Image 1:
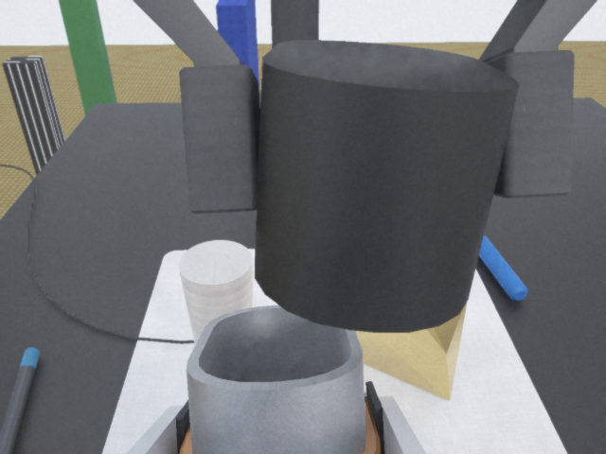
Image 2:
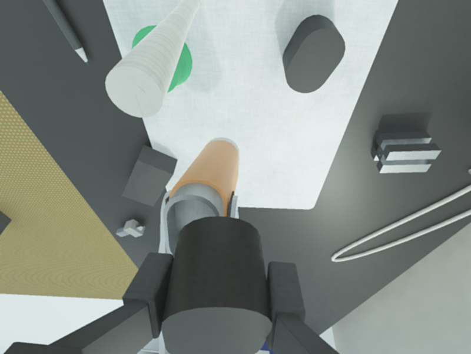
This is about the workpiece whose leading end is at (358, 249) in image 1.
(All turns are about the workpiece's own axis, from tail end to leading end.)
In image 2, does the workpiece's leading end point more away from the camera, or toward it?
Away
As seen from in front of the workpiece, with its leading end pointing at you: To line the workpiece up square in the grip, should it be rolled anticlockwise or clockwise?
Clockwise
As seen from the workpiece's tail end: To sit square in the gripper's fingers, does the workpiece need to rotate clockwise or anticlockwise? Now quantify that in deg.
Anticlockwise, 6°
